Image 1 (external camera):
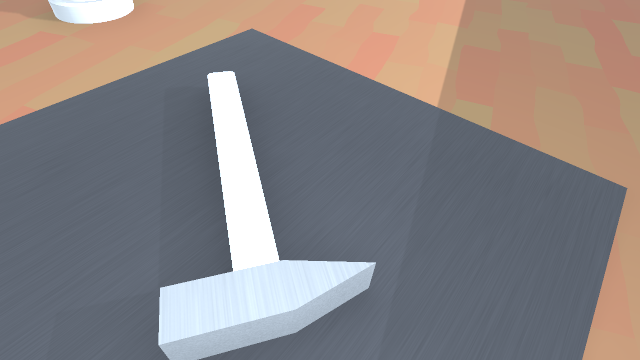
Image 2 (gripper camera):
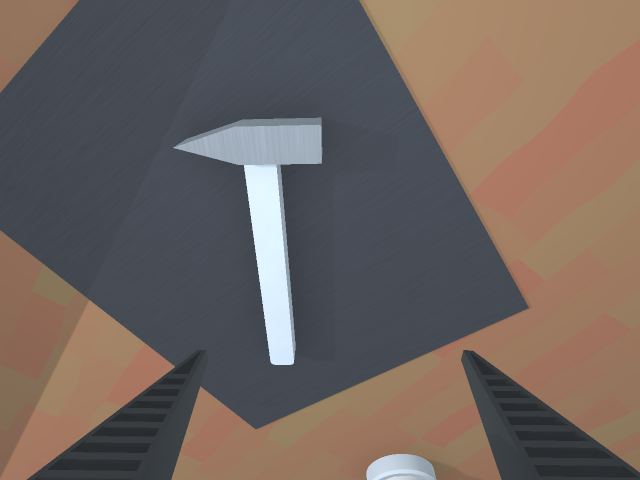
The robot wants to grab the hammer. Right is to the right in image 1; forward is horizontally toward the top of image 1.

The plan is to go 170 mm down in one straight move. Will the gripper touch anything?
Yes
